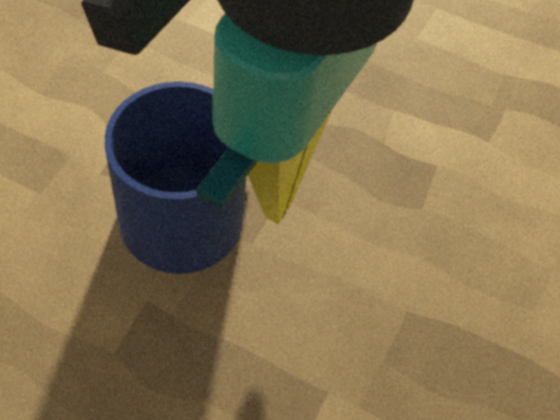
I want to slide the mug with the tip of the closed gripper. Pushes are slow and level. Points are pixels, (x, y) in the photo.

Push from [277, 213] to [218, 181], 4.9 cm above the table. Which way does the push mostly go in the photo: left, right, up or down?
left

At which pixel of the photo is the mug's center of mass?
[186, 178]

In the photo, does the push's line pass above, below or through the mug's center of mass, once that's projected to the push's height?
Through it

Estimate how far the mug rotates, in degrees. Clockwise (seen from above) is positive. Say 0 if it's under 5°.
0
